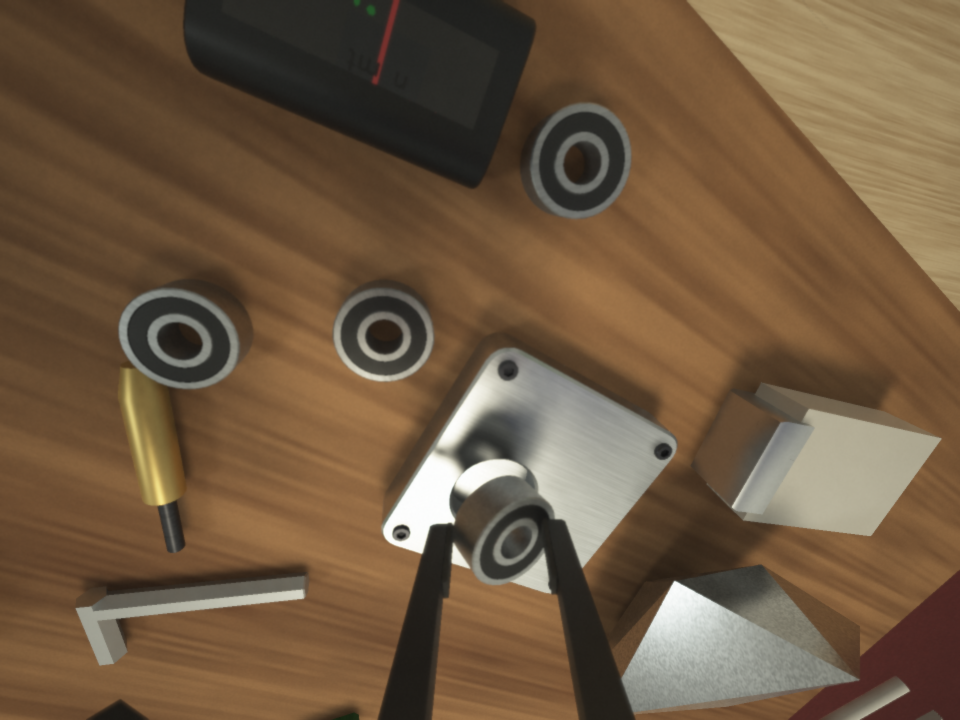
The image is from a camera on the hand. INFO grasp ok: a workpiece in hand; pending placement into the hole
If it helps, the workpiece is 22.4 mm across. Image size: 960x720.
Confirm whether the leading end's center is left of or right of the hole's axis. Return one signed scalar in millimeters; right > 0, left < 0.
-1.4
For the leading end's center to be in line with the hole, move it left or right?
right
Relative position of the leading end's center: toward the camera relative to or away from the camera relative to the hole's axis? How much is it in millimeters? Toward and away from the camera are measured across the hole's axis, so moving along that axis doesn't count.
toward, 5.0 mm
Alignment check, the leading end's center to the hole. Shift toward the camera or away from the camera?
away
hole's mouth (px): (494, 497)
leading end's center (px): (494, 516)
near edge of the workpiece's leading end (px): (485, 482)
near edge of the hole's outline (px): (485, 463)
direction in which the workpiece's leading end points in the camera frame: [-0.52, -0.31, 0.80]
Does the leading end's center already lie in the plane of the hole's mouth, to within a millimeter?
no
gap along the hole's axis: 11.9 mm
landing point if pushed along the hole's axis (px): (485, 484)
